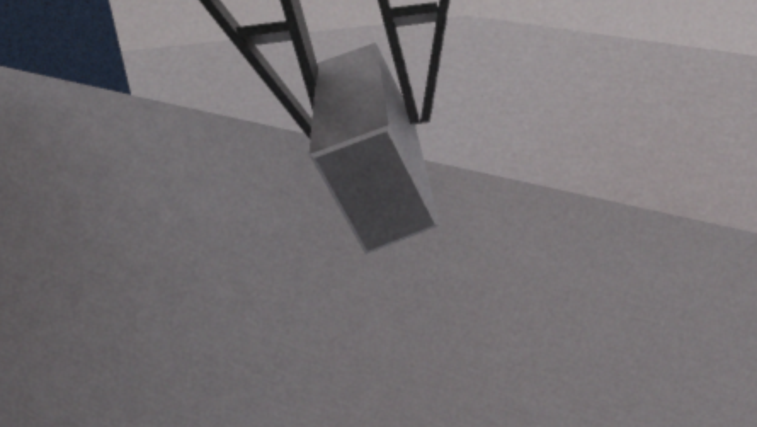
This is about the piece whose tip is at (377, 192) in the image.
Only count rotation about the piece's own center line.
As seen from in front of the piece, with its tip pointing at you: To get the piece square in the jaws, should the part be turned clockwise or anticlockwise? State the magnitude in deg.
clockwise, 11 degrees
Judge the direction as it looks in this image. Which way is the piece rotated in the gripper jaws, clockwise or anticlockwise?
anticlockwise
